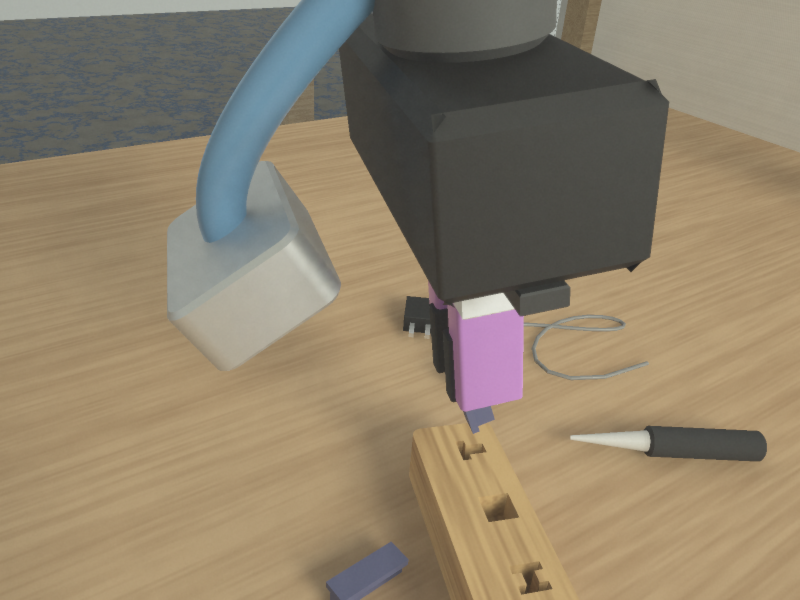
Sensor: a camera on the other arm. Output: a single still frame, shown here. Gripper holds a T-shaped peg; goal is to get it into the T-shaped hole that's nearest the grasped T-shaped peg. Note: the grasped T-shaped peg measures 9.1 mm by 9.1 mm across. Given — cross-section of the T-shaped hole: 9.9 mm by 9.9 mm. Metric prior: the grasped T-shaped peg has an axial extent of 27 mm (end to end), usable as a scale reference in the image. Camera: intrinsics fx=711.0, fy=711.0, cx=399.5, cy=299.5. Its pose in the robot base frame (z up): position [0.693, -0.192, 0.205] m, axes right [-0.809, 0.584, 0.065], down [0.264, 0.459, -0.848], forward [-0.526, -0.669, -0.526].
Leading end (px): (480, 420)
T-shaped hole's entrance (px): (471, 449)
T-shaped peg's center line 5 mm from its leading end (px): (477, 410)
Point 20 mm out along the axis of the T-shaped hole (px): (478, 407)
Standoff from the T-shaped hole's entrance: 18 mm
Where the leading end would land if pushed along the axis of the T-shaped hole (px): (474, 457)
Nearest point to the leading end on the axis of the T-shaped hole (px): (477, 412)
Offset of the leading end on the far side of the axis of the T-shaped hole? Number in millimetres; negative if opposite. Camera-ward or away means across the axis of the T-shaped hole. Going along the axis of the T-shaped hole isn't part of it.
-4
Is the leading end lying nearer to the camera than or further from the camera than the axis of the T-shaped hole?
Nearer
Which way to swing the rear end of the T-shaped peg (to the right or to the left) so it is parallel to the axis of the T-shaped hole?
Right
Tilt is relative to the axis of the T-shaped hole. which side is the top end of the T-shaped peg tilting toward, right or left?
left
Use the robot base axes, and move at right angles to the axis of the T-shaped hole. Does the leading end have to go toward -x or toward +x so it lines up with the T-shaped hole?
-x
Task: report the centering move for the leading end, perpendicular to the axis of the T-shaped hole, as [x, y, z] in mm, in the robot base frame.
[-2.0, -3.9, 0.0]
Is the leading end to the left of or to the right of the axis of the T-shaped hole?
Right
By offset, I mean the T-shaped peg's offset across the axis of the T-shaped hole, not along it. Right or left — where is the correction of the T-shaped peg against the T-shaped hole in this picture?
Left
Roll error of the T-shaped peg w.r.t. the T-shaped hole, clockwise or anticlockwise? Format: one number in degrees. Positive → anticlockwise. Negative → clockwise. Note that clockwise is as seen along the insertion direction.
0.0
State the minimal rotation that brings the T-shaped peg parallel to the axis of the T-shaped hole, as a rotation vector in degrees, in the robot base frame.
[-9, -18, 0]
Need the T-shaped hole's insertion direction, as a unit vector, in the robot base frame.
[0.00, 0.00, -1.00]
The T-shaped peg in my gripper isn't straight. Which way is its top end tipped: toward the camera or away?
Toward the camera.
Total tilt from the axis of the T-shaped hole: 20.3°
